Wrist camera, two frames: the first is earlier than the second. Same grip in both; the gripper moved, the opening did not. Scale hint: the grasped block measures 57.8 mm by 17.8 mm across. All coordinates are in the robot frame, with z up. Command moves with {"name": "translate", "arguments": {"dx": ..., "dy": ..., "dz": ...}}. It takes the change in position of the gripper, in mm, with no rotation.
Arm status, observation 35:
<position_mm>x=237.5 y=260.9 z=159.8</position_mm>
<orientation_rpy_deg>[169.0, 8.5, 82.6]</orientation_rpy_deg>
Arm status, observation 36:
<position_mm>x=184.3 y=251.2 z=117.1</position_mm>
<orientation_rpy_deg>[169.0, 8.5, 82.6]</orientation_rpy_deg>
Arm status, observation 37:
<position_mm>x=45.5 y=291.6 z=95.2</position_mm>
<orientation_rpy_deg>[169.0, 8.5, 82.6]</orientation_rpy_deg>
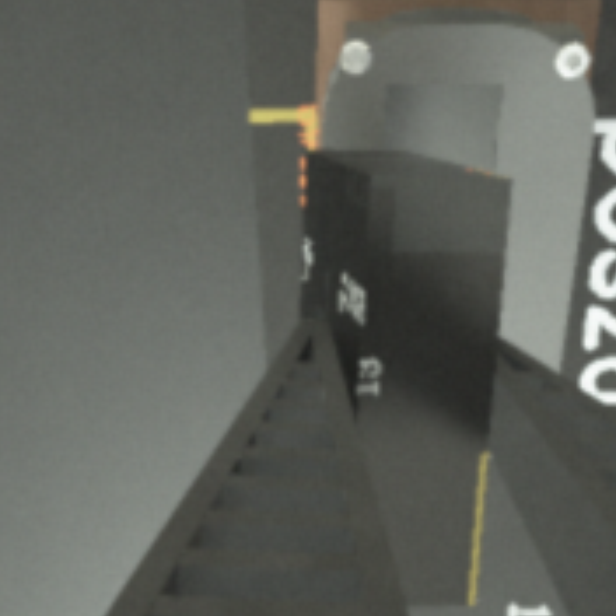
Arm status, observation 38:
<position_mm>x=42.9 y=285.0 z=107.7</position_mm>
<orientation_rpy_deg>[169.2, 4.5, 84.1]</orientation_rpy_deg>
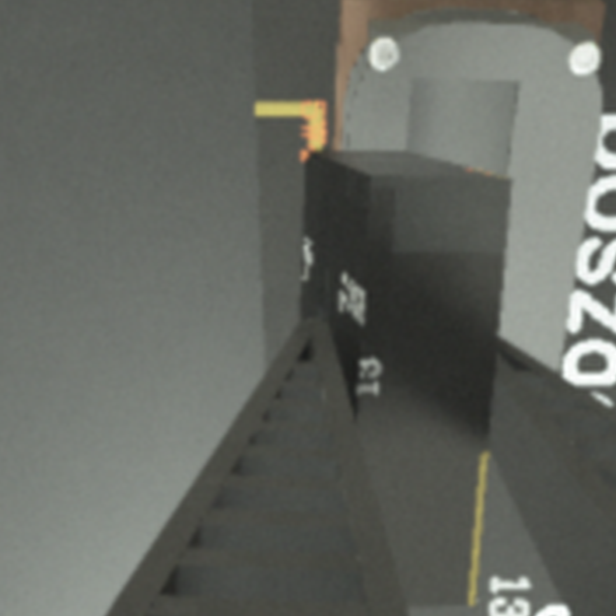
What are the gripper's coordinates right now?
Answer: x=42.9 y=285.0 z=107.7

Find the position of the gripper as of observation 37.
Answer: x=45.5 y=291.6 z=95.2
